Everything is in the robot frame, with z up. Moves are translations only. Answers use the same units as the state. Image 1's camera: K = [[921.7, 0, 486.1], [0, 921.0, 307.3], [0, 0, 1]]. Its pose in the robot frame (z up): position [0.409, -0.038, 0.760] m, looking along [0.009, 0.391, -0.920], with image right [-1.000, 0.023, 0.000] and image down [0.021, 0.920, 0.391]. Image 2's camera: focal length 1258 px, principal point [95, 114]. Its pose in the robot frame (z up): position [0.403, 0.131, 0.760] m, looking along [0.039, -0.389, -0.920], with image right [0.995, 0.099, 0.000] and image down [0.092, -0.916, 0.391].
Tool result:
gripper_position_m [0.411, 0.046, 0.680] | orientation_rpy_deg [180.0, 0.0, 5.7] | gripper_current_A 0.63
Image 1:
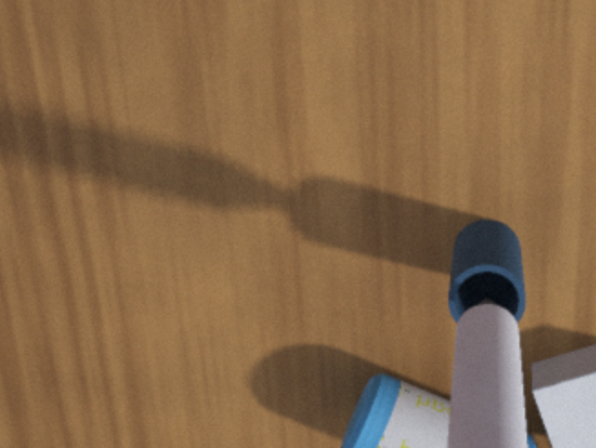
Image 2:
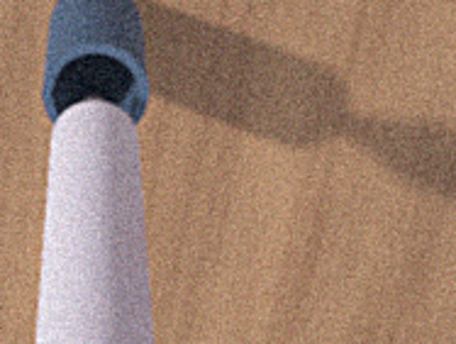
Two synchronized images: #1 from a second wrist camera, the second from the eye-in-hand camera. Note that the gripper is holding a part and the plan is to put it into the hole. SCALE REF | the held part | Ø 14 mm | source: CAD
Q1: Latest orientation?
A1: [180.0, 0.0, 5.7]
